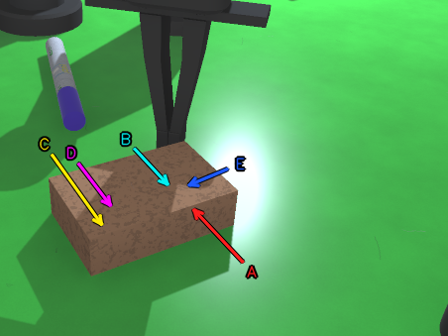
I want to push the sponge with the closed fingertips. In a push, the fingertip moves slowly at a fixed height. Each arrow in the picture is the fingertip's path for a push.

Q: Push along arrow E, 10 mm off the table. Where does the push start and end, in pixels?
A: From [227, 169] to [189, 184]

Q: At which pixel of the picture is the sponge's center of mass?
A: [142, 201]

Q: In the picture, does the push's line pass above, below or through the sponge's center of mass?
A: Through it

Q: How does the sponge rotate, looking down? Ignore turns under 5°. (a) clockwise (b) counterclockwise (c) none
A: c
